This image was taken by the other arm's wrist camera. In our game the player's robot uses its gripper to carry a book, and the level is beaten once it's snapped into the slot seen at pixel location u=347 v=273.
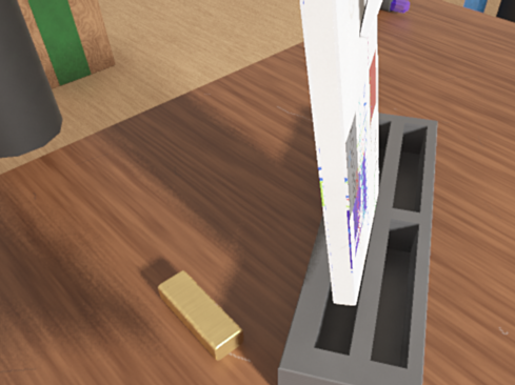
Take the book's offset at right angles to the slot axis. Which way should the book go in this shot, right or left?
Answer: It should go left.
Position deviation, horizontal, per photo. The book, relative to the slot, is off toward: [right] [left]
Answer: Right
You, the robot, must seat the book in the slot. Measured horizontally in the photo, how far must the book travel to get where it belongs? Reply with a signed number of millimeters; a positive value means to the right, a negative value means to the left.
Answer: -2.1 mm
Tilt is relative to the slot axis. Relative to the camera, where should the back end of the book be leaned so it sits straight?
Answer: Toward the camera
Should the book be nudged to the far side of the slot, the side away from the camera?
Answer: No
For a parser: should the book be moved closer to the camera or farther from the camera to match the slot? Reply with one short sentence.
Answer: It should be moved closer to the camera.
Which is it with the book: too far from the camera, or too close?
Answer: Too far from the camera, 12.0 mm.
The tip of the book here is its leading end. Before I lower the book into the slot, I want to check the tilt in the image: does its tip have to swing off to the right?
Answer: No
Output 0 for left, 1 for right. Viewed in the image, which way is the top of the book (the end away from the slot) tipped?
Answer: 0
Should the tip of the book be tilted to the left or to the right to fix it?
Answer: The tip should be tilted to the left.
